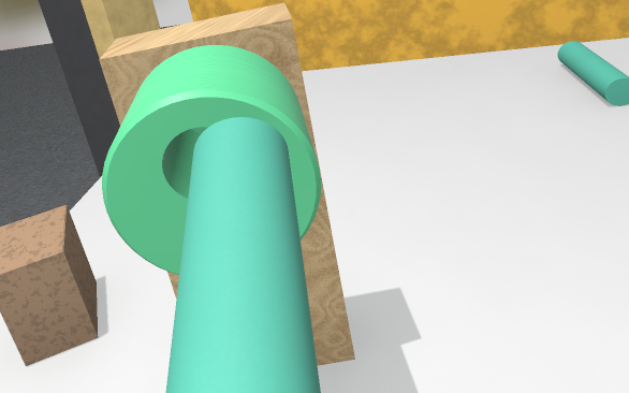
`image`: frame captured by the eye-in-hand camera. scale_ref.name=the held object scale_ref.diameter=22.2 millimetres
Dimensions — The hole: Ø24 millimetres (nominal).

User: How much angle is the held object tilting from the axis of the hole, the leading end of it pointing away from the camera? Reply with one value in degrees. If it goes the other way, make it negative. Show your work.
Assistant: If it were straight, the held object would be seen about 29° from end-on
It's seen about 40° from end-on
Its back end leans 40 - 29 = 11° away from the camera, so its leading end points toward the camera
=> -11
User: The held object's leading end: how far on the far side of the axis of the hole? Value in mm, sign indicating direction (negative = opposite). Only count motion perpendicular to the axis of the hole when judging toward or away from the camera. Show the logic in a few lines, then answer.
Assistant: Leading end at (241, 155), hole at (204, 165)
Gap along the axis ≈ 21.4 mm
Pushed straight in, it lands at (240, 117)
Its miss has a component of 49.2 px toward the camera
Scale that way ≈ 3.24 px/mm
Offset = 49.2 / 3.24 = 15.2 mm
=> -15.2
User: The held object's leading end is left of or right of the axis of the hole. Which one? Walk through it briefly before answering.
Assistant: Leading end at (241, 155), hole at (204, 165)
Gap along the axis ≈ 21.4 mm
Pushed straight in, it lands at (240, 117)
Its miss has a component of 32.9 px right
Scale that way ≈ 3.61 px/mm
Offset = 32.9 / 3.61 = 9.1 mm
=> Right
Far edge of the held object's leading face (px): (238, 190)
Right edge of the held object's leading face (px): (288, 157)
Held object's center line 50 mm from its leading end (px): (243, 375)
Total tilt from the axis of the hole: 12°
